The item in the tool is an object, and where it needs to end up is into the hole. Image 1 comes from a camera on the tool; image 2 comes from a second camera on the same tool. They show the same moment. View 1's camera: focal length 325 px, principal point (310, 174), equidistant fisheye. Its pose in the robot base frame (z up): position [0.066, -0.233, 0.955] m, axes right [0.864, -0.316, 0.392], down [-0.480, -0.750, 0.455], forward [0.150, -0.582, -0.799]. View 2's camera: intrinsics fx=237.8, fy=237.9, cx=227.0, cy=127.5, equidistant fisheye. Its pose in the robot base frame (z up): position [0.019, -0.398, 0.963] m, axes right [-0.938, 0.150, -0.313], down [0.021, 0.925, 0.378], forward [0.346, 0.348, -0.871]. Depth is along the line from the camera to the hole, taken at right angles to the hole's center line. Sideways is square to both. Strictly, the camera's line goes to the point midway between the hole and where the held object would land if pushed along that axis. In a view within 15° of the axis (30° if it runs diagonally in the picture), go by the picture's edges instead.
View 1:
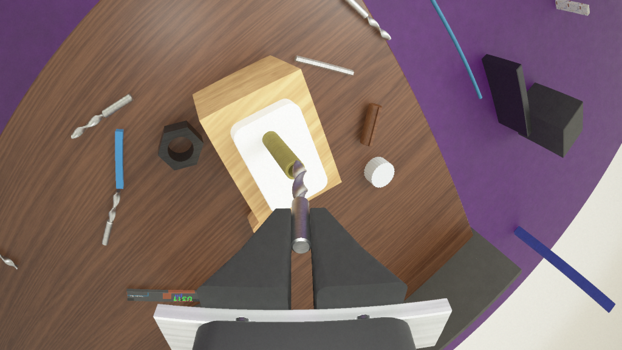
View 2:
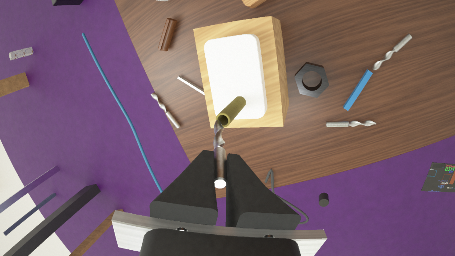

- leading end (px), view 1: (299, 165)
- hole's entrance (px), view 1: (295, 170)
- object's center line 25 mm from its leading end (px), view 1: (300, 187)
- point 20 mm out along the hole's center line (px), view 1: (308, 187)
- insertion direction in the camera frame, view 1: [-0.39, -0.45, 0.80]
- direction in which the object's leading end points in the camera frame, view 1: [-0.04, -0.48, 0.88]
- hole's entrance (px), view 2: (222, 120)
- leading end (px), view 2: (219, 123)
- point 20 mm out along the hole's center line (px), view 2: (213, 130)
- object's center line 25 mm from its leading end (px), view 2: (219, 140)
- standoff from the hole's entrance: 1 mm
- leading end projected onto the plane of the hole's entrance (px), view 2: (219, 123)
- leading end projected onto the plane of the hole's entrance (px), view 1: (299, 164)
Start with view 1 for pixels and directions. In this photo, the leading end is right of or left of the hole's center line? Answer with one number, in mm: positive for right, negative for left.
4
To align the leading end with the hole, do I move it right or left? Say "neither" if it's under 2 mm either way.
left
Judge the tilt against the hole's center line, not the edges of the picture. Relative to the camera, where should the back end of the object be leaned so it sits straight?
Away from the camera
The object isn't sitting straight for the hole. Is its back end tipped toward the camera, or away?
Toward
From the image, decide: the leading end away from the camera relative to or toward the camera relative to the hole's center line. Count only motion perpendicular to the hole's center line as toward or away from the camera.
toward
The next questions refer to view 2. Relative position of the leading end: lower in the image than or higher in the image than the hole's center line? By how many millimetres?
3 mm lower
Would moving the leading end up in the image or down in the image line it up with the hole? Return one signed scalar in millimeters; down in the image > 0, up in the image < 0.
-3
